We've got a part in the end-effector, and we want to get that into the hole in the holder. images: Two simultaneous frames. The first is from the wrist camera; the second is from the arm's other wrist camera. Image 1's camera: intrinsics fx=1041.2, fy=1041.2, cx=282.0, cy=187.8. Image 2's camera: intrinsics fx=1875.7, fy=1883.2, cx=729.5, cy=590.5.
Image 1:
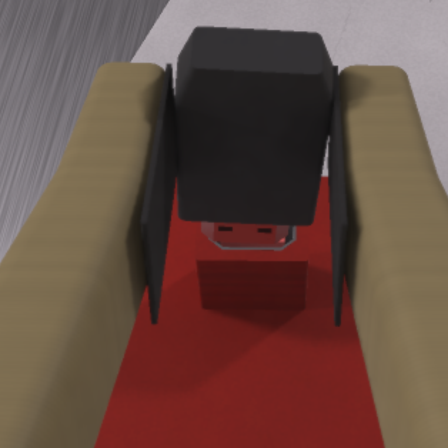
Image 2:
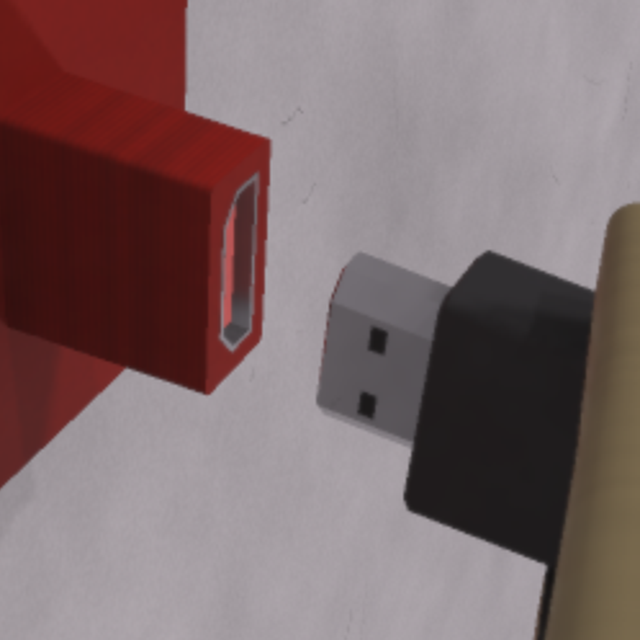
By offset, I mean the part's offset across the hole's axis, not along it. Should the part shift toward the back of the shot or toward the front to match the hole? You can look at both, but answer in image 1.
Toward the back
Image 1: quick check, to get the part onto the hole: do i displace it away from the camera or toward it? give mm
away from the camera, 6.1 mm
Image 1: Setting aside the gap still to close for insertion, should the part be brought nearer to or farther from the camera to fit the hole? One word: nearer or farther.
farther
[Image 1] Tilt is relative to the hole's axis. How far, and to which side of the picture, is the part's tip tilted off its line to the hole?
3.4° to the left
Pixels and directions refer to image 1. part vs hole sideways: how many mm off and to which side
1.3 mm, left
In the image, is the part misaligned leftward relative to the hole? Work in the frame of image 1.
Yes
